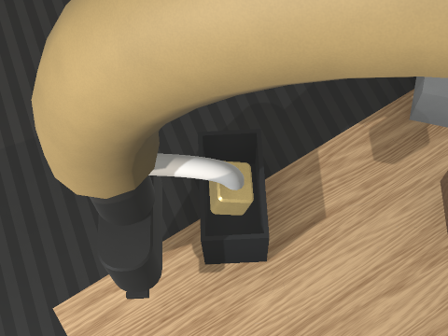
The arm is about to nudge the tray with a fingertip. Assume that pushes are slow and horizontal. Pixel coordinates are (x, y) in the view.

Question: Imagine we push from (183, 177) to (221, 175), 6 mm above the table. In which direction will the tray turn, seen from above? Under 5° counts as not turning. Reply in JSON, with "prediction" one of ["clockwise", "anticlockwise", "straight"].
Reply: {"prediction": "clockwise"}
